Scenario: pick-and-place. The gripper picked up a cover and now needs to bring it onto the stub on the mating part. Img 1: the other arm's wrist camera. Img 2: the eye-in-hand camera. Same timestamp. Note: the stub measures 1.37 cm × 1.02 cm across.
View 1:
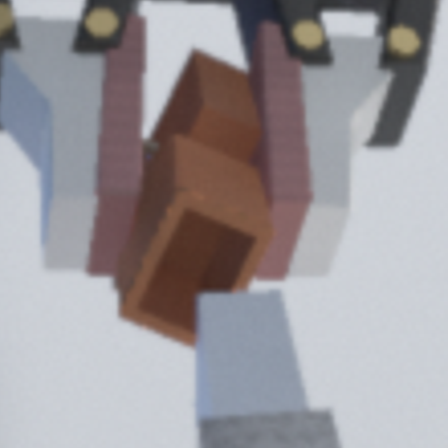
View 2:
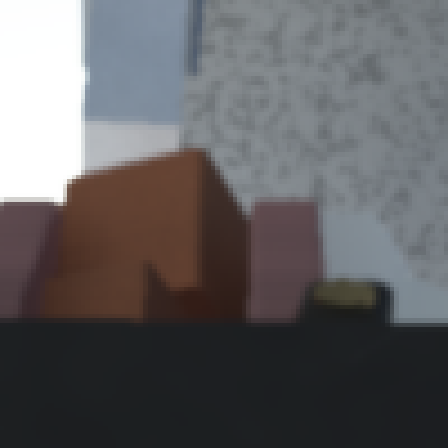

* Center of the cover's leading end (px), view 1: [197, 273]
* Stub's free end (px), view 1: [238, 347]
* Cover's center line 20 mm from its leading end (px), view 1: [186, 193]
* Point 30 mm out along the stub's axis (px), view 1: [215, 207]
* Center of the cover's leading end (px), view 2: [168, 215]
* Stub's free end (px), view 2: [127, 168]
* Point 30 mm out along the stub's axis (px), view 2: [108, 424]
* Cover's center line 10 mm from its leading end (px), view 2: [164, 302]
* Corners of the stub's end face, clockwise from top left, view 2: [77, 120], [180, 126], [174, 213], [78, 208]
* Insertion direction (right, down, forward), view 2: [-0.03, -0.80, 0.60]
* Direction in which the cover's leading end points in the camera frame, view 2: [-0.02, -0.82, 0.57]
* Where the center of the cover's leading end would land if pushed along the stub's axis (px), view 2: [172, 146]
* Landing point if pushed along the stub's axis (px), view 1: [202, 318]
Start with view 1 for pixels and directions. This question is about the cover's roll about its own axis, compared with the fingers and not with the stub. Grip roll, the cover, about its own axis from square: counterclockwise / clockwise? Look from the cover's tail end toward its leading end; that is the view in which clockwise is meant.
Counterclockwise
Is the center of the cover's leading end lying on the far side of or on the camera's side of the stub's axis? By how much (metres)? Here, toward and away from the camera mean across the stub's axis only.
0.005 m to the camera's side
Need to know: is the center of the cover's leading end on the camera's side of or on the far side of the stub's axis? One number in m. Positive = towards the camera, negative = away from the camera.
0.005
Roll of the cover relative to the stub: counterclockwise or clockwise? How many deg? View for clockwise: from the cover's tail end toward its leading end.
25.3° counterclockwise
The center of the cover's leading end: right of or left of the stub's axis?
Left
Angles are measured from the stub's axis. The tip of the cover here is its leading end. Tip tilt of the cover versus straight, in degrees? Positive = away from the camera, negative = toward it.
-2.2°
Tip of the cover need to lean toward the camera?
No
